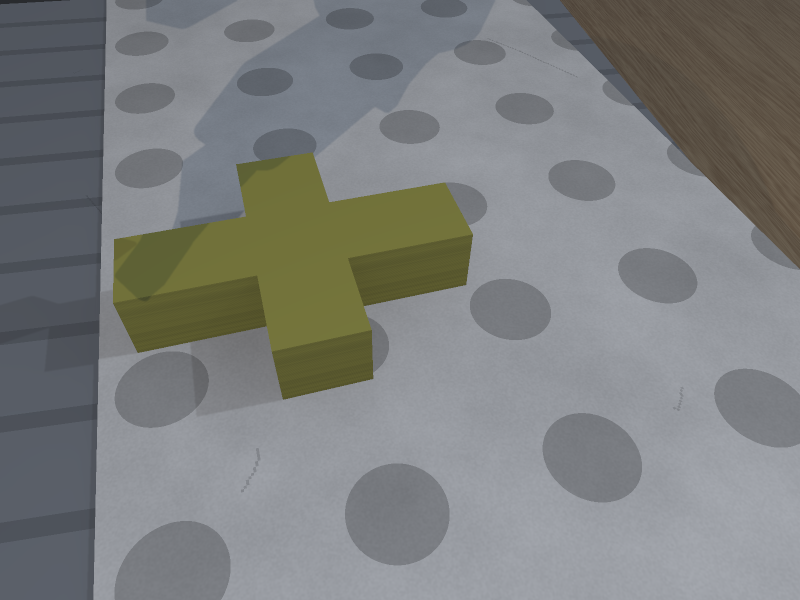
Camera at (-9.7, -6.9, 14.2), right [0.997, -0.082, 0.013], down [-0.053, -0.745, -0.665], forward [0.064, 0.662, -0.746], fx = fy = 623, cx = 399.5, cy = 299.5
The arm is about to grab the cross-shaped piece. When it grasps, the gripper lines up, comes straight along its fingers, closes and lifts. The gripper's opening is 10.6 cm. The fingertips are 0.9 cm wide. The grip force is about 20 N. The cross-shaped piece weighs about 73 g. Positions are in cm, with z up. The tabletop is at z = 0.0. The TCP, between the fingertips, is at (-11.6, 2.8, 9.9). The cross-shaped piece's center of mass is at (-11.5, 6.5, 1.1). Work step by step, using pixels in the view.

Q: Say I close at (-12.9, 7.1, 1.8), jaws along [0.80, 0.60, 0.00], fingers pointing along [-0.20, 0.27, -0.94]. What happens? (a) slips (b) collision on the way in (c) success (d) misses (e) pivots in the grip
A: Open fingertips: (70, 322) and (385, 161)
Their height above the table: 1.8 cm
Way in: clear.
The fingers overlap it by 0.5 cm from their tips.
Width at the pads: 7.2 cm
Once gripped, the pads press on it about 15° from head-on.
Weight: about 73 g
Center of mass: (299, 263)
The pads can hold that.
Answer: c
